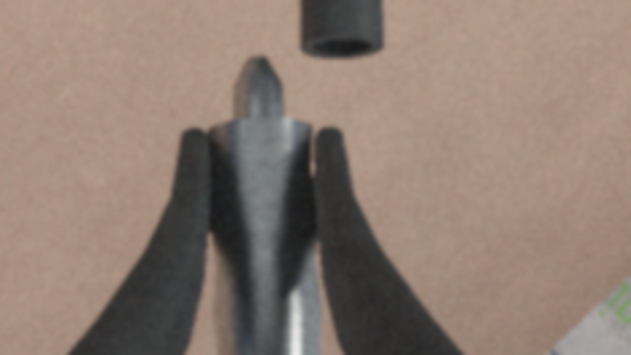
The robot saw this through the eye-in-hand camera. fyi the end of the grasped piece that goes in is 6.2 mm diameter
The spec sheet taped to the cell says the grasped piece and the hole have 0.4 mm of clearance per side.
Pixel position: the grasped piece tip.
(257, 58)
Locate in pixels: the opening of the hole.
(342, 47)
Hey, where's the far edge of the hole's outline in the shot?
(341, 56)
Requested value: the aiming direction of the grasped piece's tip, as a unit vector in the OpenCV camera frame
[-0.03, -0.98, 0.22]
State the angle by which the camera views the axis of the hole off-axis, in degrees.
73.0
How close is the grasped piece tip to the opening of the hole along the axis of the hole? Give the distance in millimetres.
1.4 mm
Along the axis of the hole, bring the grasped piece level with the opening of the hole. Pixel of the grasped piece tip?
(256, 47)
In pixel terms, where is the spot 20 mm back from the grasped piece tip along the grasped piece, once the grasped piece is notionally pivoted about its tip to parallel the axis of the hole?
(258, 225)
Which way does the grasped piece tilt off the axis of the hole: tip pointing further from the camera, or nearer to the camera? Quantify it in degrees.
1.6° further
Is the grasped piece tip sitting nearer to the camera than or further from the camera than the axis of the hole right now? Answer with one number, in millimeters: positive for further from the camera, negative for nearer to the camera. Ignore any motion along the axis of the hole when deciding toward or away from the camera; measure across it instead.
-1.0
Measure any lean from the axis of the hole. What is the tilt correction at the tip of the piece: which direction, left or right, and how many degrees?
Right, 1.7°
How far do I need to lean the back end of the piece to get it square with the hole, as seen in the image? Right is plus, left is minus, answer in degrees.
-1.7°
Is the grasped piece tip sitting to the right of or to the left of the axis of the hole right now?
Left
